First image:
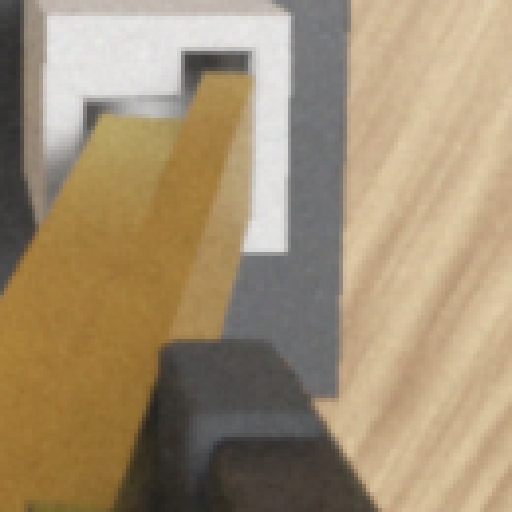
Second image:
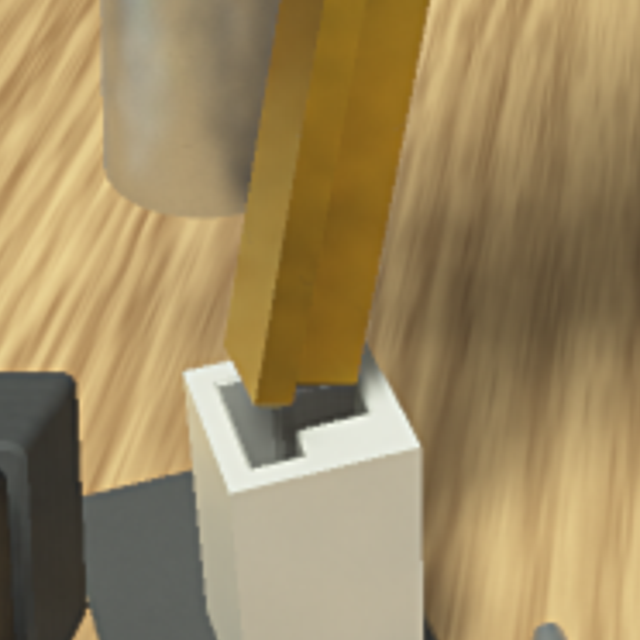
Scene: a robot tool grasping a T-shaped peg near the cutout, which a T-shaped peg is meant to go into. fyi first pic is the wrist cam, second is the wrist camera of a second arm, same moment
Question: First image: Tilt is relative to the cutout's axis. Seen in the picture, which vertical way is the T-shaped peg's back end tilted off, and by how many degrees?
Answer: Down, 8°

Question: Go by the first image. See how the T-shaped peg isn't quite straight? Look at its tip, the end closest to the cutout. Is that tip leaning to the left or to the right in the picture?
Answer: Right
